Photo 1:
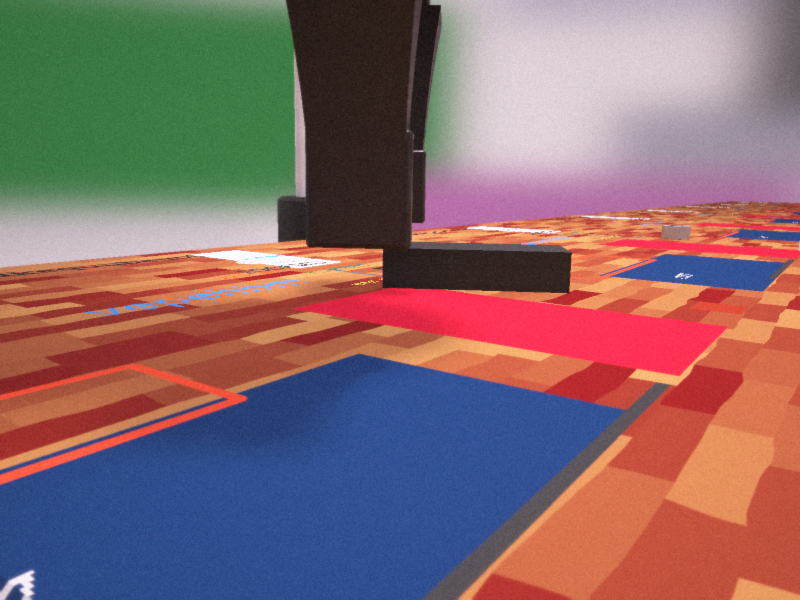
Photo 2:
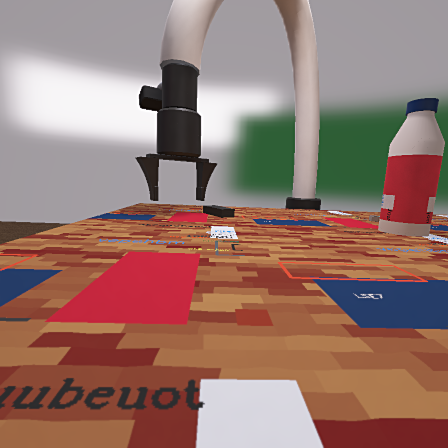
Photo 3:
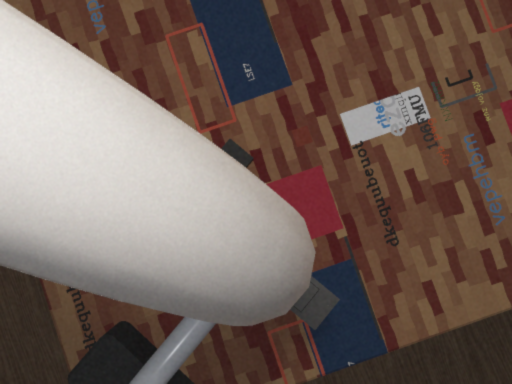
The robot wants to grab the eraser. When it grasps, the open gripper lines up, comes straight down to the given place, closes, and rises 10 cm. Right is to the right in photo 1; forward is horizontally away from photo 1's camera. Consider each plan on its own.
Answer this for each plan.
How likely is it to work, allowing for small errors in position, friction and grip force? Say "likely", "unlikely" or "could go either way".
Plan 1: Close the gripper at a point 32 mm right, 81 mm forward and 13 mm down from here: could go either way
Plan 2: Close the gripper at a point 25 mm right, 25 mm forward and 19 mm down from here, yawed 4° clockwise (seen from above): unlikely
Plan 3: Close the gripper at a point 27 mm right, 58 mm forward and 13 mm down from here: likely
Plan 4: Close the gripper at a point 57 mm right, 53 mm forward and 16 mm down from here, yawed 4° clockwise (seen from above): likely
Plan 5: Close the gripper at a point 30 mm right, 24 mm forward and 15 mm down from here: unlikely
